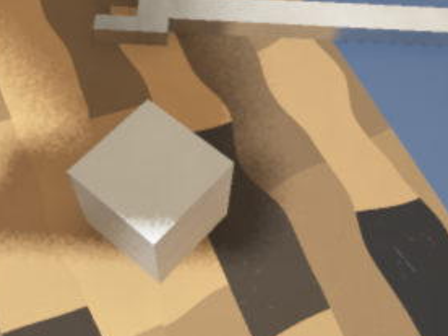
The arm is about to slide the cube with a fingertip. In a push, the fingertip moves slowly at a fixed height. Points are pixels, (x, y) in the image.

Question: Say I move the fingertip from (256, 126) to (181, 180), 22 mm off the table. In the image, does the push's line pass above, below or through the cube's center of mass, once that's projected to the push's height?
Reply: Through it

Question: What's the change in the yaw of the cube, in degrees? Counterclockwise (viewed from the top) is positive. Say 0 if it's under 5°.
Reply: 0
